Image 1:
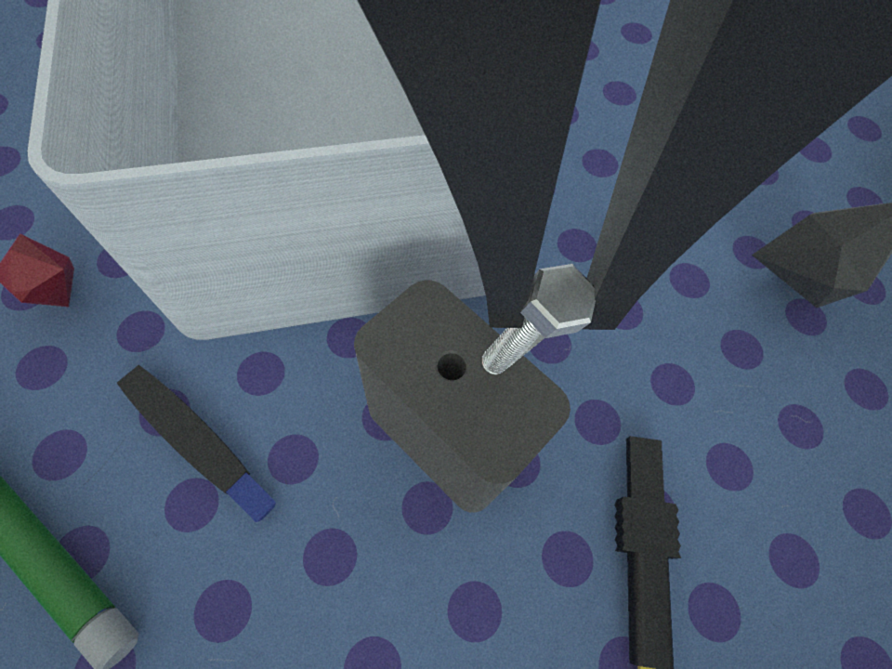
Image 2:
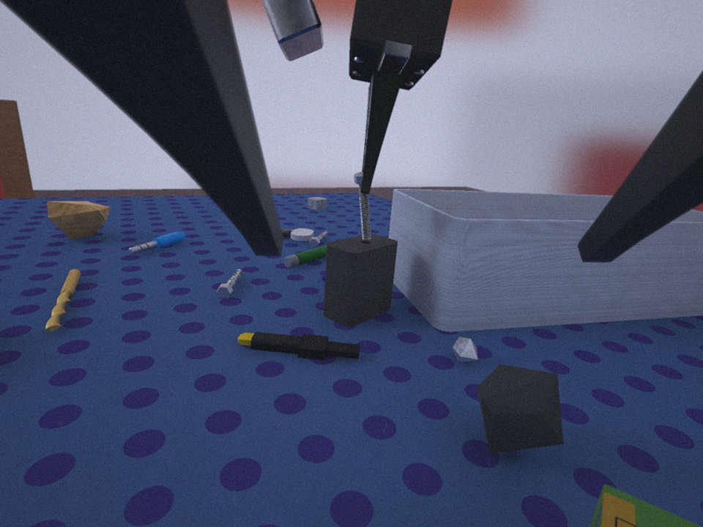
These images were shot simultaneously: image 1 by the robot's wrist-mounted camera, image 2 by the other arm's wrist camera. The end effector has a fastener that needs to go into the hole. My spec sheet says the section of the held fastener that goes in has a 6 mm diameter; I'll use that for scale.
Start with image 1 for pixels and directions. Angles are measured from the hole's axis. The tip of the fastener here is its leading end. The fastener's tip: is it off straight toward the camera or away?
Away, by 7°.
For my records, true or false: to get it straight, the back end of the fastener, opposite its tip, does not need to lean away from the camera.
False
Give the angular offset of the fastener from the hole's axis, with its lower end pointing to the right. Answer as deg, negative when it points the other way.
-8
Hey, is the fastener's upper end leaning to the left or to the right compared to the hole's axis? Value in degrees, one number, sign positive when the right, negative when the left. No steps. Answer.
8
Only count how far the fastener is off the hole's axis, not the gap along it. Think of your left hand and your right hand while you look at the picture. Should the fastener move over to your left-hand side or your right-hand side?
It should move over to the left-hand side.
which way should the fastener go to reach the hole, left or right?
left
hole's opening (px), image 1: (451,365)
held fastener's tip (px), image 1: (494,361)
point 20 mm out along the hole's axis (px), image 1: (459,328)
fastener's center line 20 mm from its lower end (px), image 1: (520,336)
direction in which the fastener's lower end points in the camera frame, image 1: [-0.16, 0.28, 0.95]
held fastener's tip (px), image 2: (366,238)
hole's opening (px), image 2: (366,242)
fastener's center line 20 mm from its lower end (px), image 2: (364,209)
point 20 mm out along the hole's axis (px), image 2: (368,212)
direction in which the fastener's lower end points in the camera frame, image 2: [0.07, 0.91, 0.42]
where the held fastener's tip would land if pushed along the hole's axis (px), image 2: (366,245)
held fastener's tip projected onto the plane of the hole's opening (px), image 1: (491,369)
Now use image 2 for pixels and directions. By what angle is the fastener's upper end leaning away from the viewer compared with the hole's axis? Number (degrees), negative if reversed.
-7
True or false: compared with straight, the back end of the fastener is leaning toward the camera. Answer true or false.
true
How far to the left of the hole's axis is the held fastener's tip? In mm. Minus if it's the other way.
-0.2
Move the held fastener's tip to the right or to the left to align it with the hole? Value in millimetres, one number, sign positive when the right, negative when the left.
-0.2
